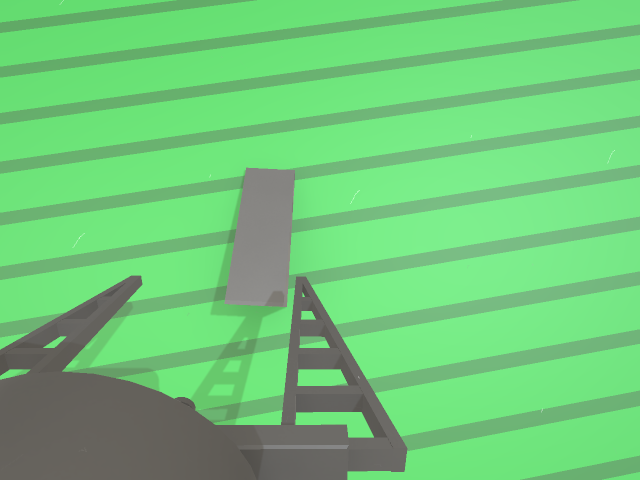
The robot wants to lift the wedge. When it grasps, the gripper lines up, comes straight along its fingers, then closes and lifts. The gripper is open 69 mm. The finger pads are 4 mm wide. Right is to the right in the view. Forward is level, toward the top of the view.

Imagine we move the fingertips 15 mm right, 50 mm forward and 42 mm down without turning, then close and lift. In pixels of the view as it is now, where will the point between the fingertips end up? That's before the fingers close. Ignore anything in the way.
[266, 200]

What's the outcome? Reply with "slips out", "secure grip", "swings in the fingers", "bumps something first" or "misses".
secure grip
